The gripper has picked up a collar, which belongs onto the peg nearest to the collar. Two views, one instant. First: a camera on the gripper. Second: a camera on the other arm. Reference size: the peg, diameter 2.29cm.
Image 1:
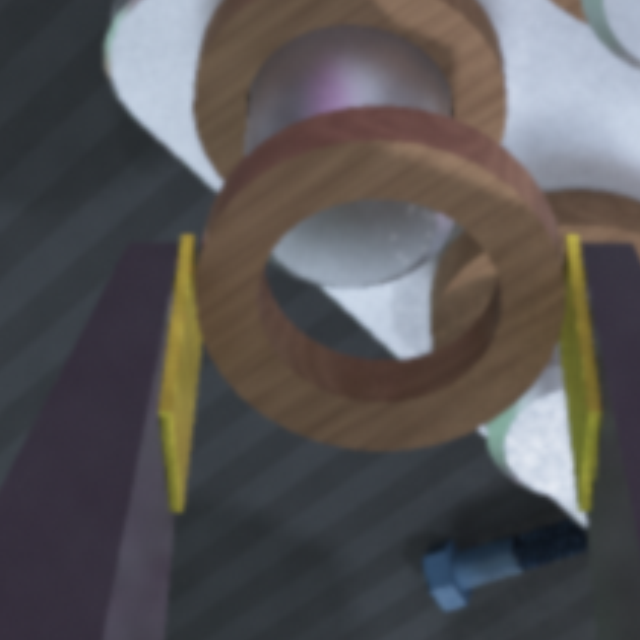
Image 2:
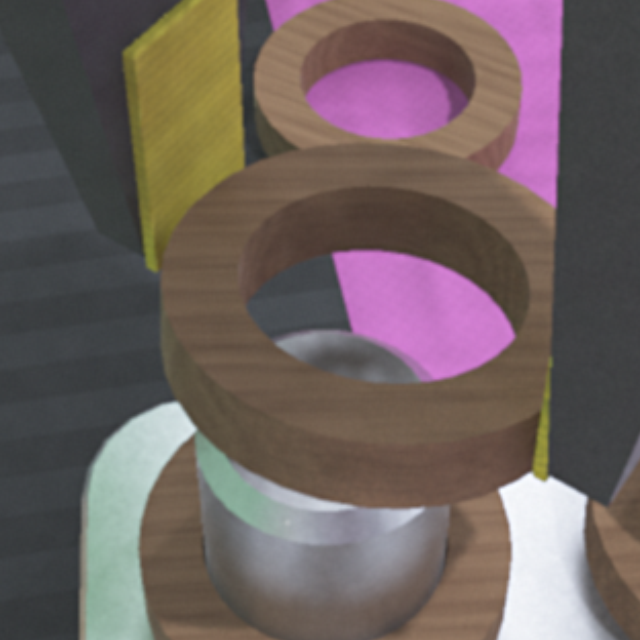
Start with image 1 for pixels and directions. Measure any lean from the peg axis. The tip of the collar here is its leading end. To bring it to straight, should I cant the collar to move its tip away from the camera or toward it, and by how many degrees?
Tip toward the camera, 8°
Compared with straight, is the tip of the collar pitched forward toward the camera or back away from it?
The tip is pitched back away from the camera.
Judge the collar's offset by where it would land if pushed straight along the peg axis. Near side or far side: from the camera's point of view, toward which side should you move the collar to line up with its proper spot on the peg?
Far side
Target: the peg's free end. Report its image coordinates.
(347, 218)
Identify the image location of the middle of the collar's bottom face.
(381, 264)
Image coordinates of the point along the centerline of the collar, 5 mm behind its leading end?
(380, 291)
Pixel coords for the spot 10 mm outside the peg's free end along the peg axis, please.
(346, 280)
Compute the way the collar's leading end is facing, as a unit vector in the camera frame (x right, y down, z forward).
[0.03, -0.55, 0.83]
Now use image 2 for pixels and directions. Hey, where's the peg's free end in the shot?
(325, 417)
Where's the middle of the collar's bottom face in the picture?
(376, 344)
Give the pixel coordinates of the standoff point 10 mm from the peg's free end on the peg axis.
(325, 346)
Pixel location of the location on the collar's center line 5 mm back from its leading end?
(381, 299)
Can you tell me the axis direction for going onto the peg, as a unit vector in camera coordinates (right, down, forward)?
[0.02, 0.70, 0.71]
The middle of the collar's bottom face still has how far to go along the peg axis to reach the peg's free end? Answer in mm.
10.3 mm
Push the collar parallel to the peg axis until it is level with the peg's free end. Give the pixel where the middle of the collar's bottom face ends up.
(373, 418)
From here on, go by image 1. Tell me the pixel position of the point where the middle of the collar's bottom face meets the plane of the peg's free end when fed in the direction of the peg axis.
(381, 200)
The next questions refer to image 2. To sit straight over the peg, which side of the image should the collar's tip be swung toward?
Right
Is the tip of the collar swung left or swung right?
It's swung left.
